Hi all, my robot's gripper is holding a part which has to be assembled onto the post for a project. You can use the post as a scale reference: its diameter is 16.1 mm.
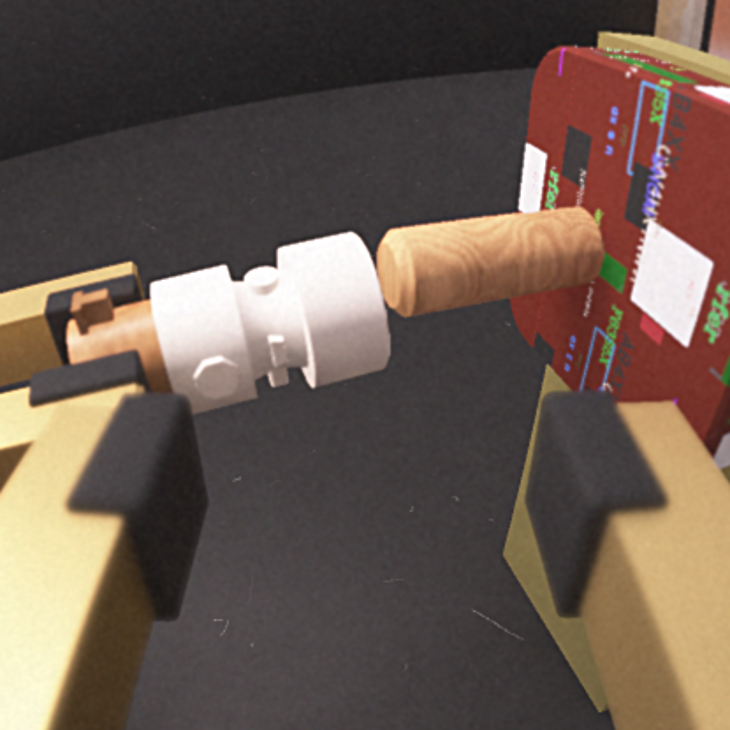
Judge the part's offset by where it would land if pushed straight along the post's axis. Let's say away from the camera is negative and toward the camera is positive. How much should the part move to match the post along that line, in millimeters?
+1.9 mm

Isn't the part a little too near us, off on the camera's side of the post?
No

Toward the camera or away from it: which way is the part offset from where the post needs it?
Away

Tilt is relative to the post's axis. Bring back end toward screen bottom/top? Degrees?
Toward screen top, 3°

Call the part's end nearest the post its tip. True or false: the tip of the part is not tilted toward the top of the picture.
False

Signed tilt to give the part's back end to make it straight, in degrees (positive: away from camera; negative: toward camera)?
-2°

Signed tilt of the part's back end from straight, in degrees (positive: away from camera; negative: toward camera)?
+2°

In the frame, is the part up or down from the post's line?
It's down from the line in the frame.

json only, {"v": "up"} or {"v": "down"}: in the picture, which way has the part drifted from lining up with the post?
{"v": "down"}
